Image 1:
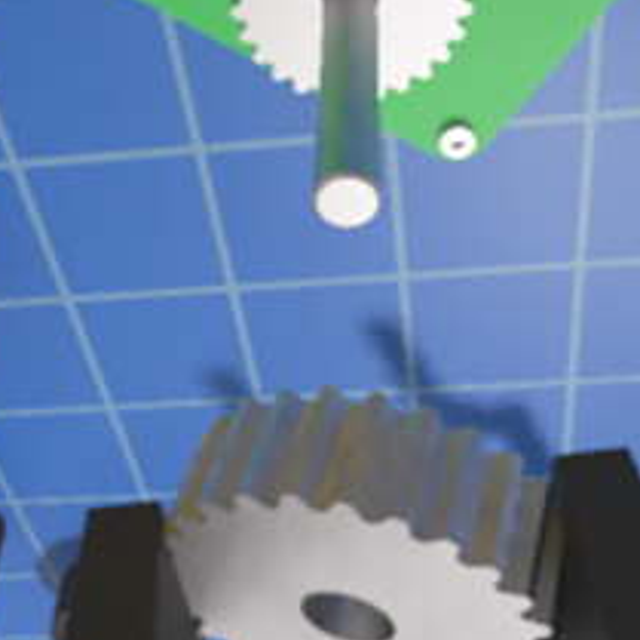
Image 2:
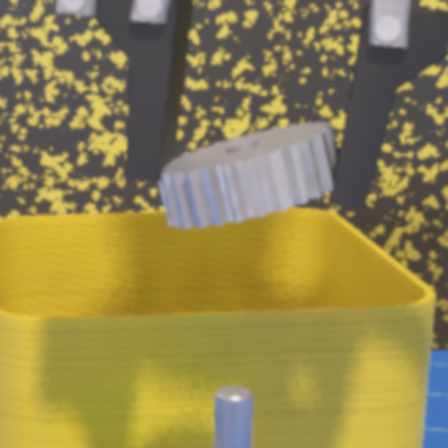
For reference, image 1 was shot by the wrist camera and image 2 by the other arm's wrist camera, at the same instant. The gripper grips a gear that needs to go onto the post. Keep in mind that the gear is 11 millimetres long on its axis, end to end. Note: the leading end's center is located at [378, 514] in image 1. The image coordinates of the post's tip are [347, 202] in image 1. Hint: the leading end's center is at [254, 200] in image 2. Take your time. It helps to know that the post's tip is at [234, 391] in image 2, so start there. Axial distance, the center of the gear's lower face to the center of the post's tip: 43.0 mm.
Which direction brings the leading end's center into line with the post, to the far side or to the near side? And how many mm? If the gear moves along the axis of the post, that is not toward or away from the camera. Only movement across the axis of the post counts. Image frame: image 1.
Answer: 3 mm to the near side

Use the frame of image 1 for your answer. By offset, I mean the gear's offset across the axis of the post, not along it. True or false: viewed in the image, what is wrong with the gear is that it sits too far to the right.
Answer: True

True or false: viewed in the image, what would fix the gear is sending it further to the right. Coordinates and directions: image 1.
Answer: False

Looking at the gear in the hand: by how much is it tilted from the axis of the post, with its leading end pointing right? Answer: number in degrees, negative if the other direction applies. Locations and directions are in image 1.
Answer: 14

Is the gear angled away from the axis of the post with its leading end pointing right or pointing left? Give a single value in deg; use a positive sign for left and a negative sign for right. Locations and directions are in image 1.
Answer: -14

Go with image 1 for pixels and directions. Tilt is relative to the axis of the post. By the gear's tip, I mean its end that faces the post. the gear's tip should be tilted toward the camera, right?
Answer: no
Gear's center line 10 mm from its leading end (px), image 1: [351, 606]
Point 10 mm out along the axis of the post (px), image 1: [346, 259]
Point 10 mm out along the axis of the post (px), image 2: [235, 348]
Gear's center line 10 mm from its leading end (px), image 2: [243, 153]
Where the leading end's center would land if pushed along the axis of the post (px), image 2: [247, 396]
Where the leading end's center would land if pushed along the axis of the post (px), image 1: [375, 220]
